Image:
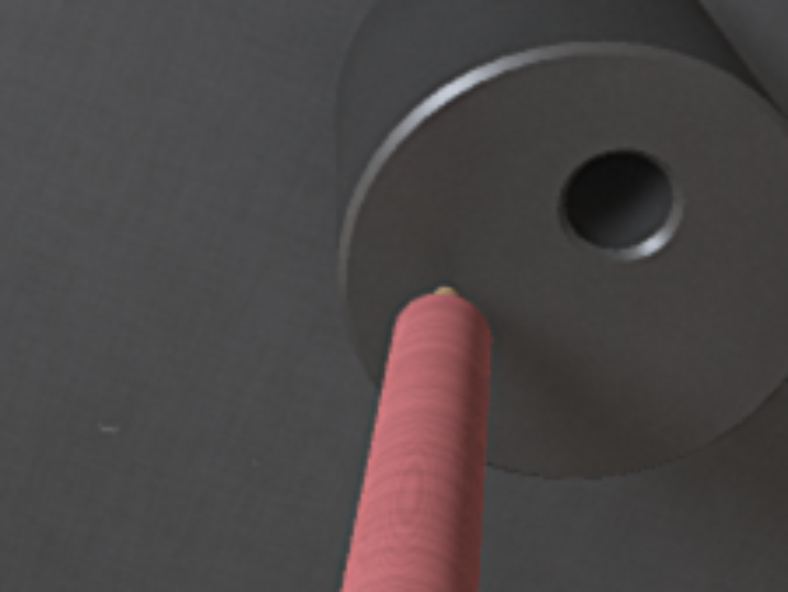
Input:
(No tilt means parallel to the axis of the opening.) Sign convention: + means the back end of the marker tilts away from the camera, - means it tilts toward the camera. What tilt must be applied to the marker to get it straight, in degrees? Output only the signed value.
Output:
+9.4

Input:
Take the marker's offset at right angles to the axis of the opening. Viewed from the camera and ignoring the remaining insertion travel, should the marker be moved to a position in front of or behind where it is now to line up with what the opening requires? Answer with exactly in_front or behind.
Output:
in_front

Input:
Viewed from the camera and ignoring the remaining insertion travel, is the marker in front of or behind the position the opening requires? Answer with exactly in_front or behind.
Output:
behind

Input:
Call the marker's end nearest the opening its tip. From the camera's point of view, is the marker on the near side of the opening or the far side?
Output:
The far side.

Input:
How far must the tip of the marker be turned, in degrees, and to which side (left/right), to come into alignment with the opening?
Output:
5.8 degrees, left

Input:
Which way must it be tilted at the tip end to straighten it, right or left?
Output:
left

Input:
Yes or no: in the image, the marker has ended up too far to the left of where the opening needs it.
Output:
Yes

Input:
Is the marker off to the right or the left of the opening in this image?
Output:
The left

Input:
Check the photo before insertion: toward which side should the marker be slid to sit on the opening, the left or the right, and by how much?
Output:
The right, 24.9 mm
